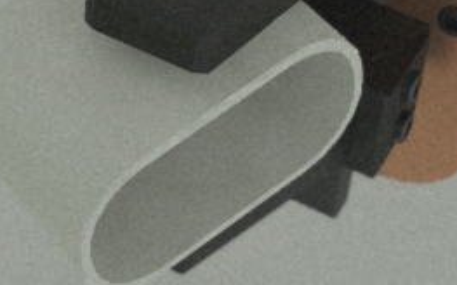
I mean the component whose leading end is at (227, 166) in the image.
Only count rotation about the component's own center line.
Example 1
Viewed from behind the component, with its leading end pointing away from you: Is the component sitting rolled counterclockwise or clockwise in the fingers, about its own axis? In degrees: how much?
14° clockwise
